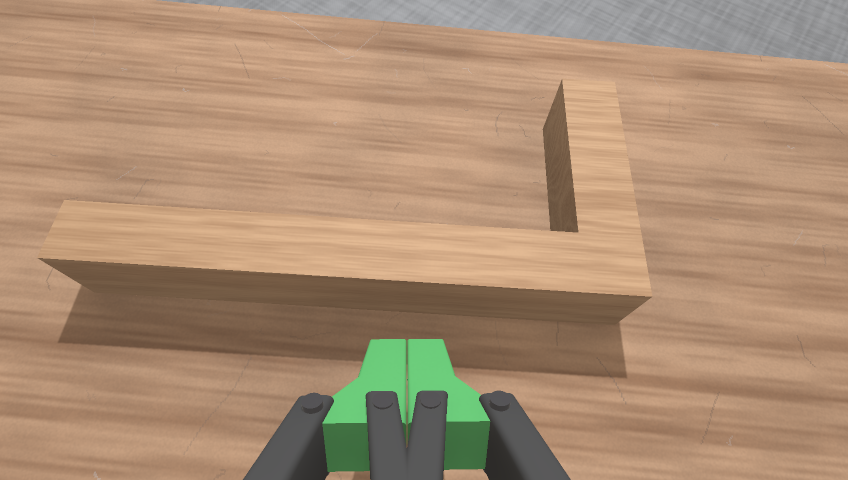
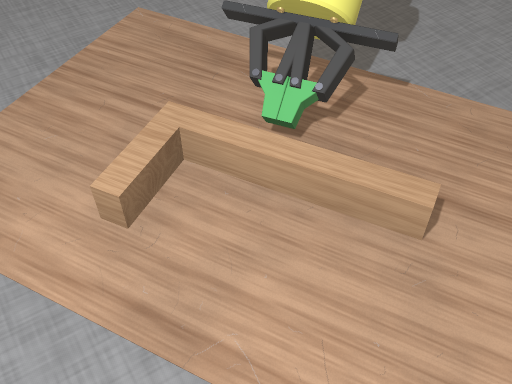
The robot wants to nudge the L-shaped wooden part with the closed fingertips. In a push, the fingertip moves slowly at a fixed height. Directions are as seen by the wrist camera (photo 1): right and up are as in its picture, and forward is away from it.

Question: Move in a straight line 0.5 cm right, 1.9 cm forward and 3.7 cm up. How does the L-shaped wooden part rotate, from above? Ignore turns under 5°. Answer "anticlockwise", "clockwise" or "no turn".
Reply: no turn

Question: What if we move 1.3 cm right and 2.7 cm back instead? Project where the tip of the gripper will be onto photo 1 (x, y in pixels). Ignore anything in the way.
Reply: (462, 393)
